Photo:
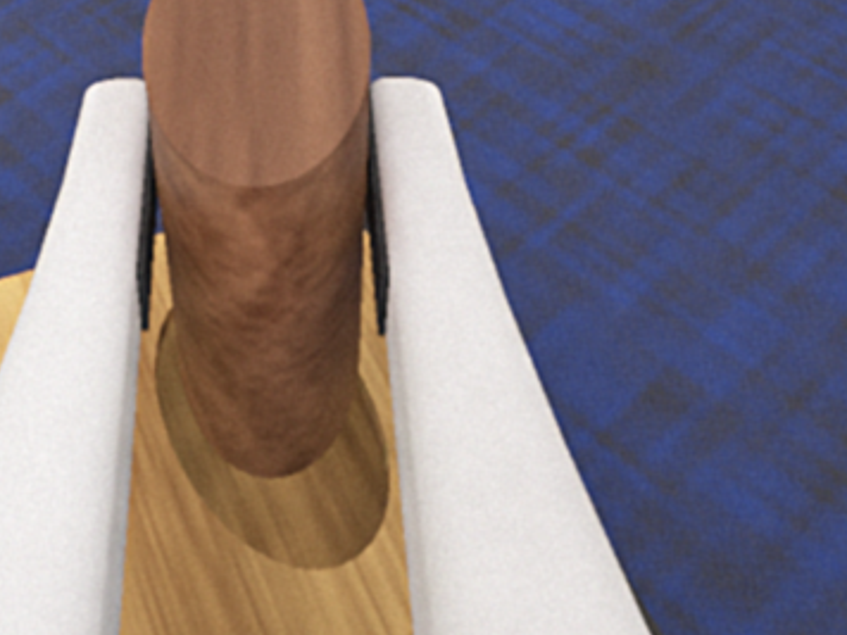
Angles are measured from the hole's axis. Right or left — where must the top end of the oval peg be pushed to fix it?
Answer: It must be pushed to the right.
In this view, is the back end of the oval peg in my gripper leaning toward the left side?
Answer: Yes
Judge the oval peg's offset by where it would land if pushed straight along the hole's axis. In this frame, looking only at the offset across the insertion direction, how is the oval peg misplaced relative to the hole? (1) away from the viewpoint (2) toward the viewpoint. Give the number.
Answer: 1
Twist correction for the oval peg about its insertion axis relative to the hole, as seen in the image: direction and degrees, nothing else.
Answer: counterclockwise 21°
